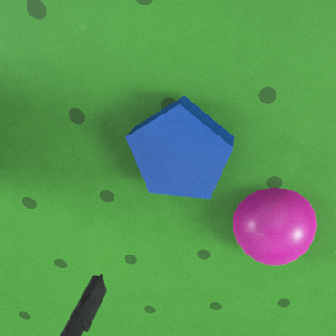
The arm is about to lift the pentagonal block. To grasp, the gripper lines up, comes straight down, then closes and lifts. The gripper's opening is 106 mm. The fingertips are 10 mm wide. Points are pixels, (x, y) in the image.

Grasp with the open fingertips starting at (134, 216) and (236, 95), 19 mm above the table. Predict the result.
The fingers miss it, and close on air.
